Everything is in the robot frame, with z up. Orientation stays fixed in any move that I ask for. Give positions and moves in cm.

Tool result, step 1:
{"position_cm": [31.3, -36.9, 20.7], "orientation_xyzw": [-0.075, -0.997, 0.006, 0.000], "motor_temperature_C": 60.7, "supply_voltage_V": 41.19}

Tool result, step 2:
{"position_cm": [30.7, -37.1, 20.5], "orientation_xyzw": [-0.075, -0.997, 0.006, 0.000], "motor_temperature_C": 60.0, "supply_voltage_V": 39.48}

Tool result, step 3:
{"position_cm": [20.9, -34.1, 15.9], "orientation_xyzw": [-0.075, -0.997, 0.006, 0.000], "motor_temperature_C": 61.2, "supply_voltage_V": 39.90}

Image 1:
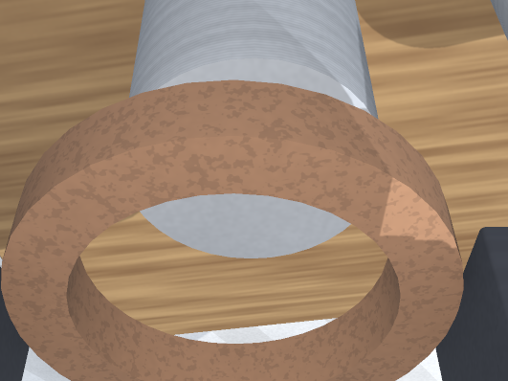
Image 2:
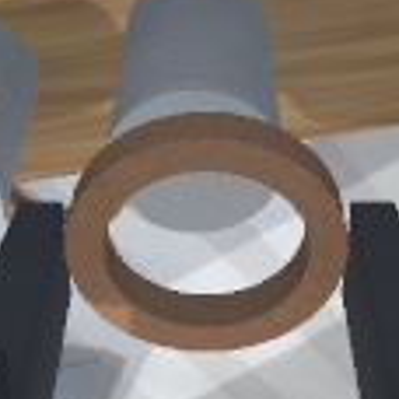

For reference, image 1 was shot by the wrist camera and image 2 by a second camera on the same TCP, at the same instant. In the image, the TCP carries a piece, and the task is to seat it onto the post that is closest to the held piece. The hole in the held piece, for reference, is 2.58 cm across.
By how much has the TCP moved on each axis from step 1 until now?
[-10.4, 2.8, -4.8]
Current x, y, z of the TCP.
[20.9, -34.1, 15.9]
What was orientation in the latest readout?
[-0.075, -0.997, 0.006, 0.000]
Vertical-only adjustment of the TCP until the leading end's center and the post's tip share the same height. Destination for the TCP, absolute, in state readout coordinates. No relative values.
[20.9, -34.1, 14.8]
